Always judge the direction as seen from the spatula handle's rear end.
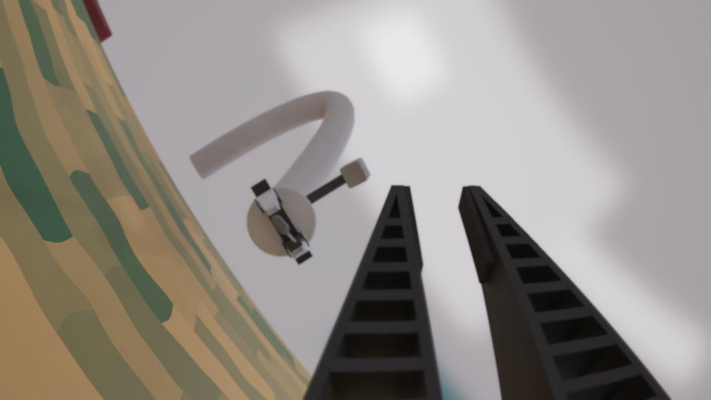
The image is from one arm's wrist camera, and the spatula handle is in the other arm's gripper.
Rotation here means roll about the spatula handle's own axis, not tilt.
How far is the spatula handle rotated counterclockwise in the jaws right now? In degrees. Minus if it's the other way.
-9.2
